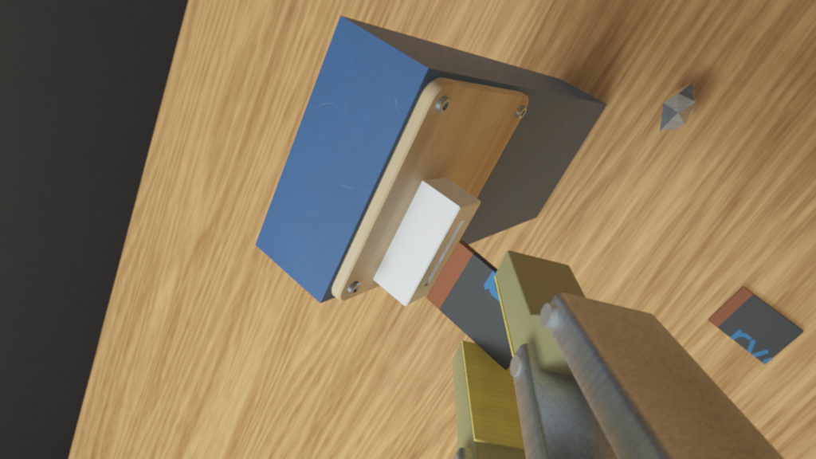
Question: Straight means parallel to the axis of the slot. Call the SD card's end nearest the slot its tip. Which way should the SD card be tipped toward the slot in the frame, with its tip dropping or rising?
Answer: dropping
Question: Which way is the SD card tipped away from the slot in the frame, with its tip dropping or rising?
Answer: rising
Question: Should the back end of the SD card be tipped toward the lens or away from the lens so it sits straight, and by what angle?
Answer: Toward the lens, 1.7°
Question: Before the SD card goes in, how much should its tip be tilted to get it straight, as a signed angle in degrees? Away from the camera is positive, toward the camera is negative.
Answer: +1.7°
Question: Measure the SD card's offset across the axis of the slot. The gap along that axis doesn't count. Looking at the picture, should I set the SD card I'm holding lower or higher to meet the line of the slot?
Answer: higher
